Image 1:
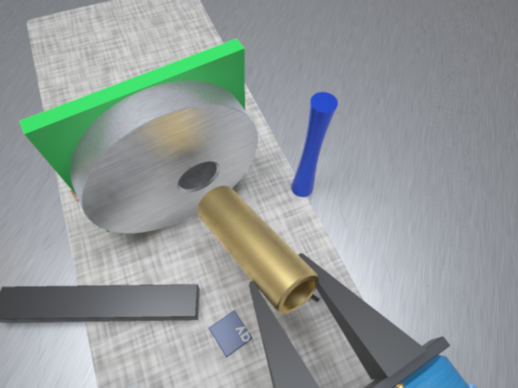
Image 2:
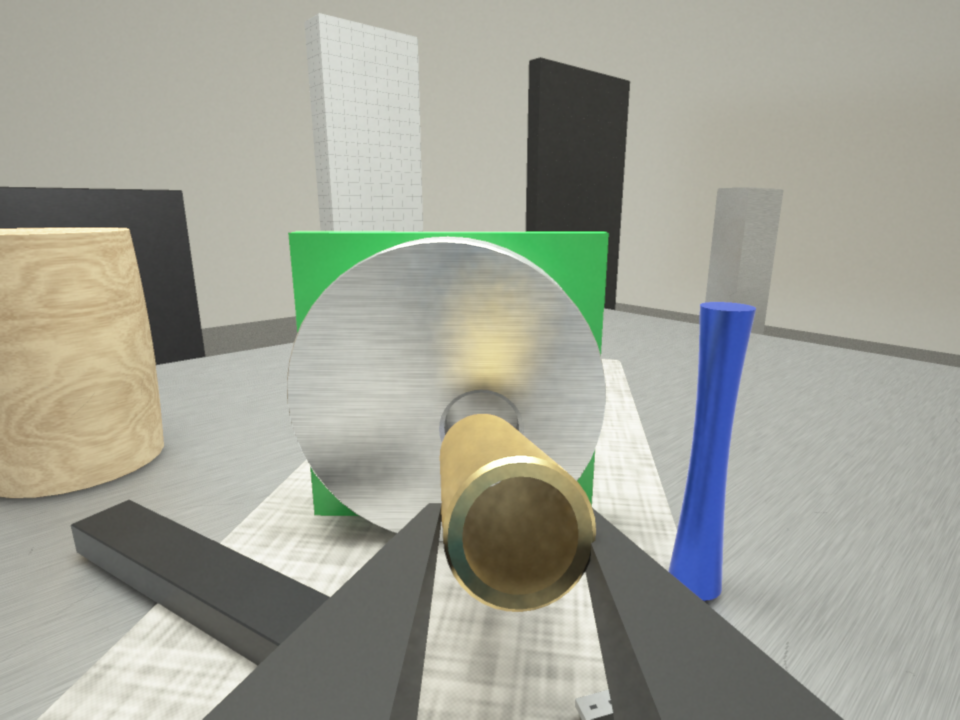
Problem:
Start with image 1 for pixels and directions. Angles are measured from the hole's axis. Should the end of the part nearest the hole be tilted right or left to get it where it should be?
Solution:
right
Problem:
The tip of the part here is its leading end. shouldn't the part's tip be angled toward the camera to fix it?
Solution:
yes
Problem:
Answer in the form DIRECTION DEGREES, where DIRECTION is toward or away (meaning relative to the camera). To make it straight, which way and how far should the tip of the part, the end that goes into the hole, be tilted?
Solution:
toward 15
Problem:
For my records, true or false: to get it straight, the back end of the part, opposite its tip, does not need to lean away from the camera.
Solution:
False
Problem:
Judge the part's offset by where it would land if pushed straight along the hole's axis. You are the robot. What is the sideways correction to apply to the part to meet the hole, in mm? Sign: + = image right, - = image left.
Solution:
-1 mm
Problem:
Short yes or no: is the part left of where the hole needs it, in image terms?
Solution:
No
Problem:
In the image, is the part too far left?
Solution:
No
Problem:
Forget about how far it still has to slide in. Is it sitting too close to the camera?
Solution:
Yes
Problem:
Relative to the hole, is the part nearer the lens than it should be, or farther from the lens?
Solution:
Nearer
